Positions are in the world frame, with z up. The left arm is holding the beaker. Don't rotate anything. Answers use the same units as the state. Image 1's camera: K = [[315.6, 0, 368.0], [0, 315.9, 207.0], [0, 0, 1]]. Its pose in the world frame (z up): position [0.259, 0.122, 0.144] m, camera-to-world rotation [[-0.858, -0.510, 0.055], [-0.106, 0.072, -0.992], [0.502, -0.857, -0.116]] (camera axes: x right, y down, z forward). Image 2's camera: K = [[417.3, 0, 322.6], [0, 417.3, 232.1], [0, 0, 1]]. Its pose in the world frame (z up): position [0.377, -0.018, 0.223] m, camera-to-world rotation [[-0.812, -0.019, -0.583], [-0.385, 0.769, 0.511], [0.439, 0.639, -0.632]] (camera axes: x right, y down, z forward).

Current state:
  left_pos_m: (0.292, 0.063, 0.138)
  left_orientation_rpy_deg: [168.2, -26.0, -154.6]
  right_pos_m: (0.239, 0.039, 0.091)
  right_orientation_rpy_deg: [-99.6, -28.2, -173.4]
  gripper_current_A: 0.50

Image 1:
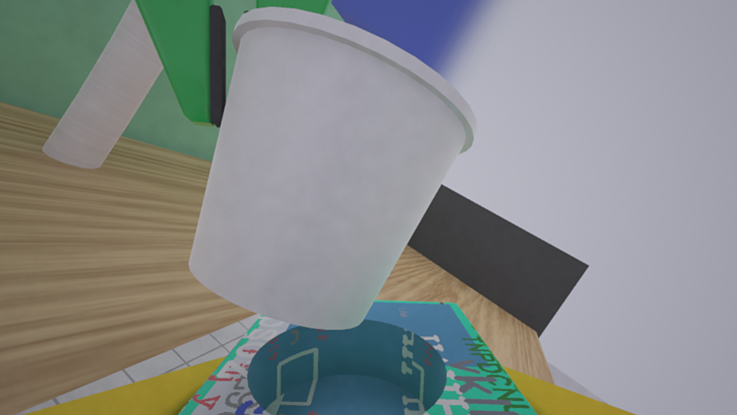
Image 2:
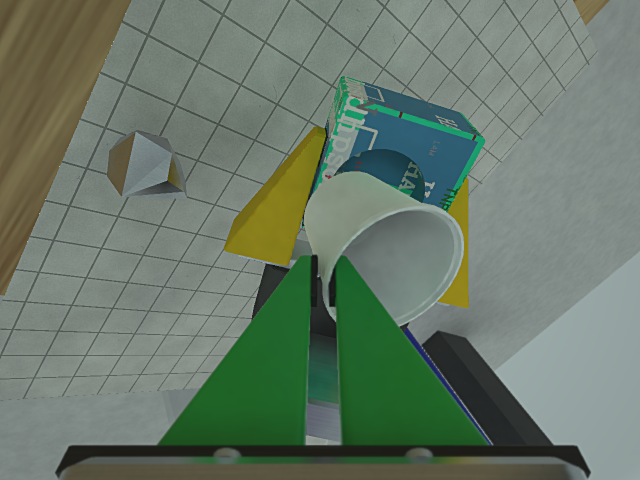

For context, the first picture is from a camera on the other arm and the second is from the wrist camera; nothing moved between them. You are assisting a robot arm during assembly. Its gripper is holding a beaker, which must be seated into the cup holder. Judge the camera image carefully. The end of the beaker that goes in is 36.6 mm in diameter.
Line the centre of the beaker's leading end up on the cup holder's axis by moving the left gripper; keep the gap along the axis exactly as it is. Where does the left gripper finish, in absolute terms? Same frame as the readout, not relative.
(0.280, 0.058, 0.145)
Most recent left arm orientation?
[168.2, -26.0, -154.6]
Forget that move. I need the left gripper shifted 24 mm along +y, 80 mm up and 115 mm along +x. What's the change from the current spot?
(0.115, 0.024, 0.080)
